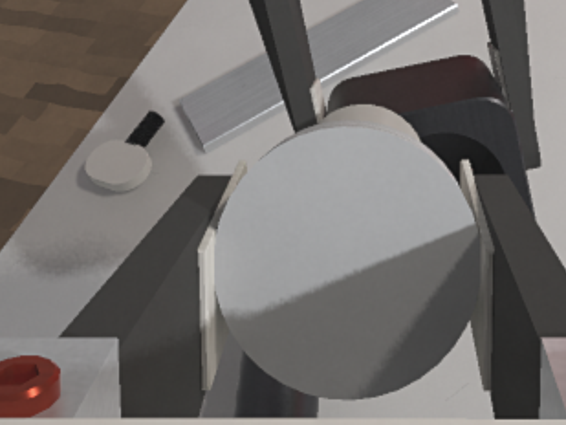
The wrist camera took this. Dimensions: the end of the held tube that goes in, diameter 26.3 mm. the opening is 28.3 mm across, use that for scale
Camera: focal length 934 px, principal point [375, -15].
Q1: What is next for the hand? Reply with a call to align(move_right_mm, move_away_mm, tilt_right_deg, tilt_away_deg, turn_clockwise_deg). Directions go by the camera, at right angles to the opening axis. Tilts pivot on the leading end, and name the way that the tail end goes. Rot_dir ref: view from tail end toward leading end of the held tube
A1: align(16.9, 12.4, 0, 12, 0)

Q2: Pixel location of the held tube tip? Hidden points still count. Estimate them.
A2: [363, 167]

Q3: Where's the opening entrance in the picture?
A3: [444, 194]

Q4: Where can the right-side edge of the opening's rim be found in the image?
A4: [508, 188]

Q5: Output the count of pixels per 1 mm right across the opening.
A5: 4.5

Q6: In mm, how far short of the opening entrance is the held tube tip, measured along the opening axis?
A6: 12.9 mm

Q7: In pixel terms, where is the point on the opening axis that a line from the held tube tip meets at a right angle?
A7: [449, 216]

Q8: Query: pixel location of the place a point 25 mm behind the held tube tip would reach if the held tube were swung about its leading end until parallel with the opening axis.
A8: [361, 214]

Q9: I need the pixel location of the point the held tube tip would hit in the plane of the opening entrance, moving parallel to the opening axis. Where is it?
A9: [363, 148]
